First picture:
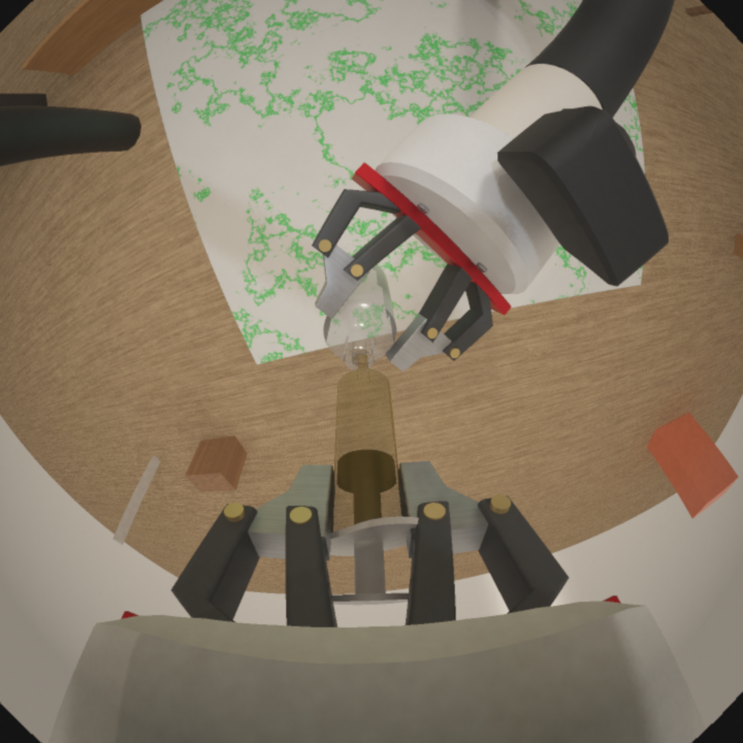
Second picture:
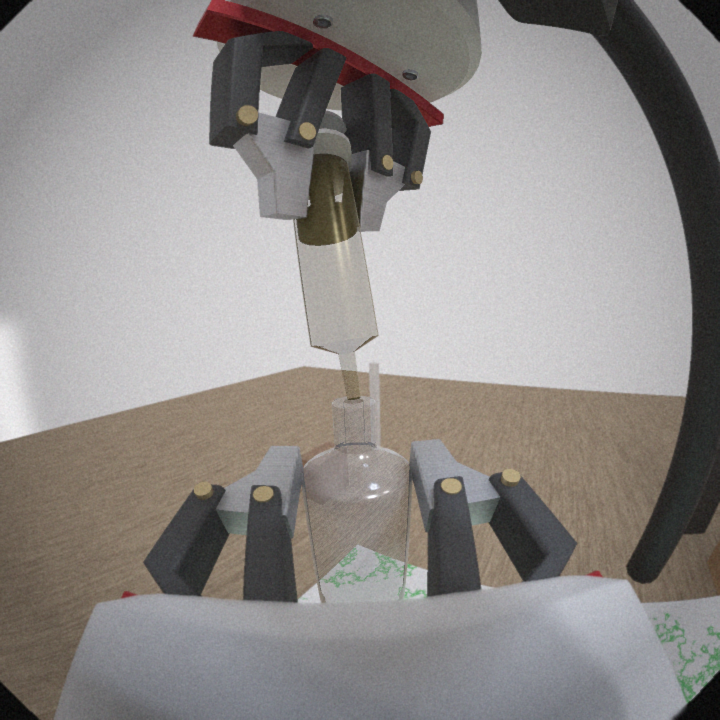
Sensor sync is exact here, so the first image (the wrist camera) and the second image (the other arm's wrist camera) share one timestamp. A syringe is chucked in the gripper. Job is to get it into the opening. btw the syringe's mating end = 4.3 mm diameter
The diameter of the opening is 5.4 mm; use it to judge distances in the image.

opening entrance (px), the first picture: x=358, y=360
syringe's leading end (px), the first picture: x=362, y=357
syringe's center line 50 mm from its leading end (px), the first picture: x=366, y=484
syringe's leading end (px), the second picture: x=354, y=398
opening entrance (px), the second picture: x=353, y=400
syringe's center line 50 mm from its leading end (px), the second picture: x=324, y=214
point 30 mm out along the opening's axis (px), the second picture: x=348, y=286
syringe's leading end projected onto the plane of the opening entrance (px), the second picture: x=354, y=403
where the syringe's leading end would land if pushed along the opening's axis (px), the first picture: x=362, y=355
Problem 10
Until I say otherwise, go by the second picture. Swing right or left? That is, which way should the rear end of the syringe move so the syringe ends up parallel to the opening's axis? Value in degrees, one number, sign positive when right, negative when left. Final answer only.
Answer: 6.9
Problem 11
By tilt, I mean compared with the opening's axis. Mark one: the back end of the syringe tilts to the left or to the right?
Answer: left
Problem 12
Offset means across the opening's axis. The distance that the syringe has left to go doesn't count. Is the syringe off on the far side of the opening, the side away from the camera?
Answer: No
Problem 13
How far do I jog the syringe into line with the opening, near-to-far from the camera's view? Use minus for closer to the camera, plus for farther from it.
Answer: +2.6 mm
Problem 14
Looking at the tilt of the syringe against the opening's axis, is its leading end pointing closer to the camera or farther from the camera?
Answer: closer
